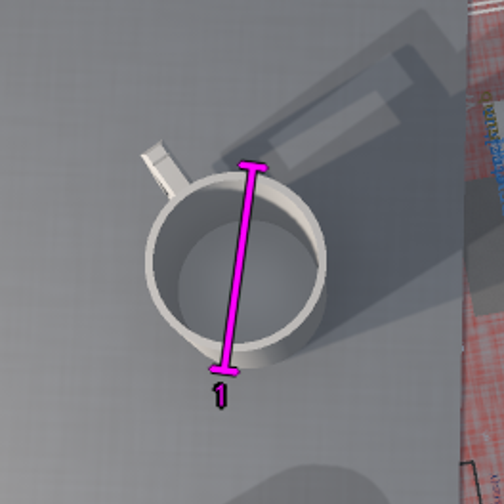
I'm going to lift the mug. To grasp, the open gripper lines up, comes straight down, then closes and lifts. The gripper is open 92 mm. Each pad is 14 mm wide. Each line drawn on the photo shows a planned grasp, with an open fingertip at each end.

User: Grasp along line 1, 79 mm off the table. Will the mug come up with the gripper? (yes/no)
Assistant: yes
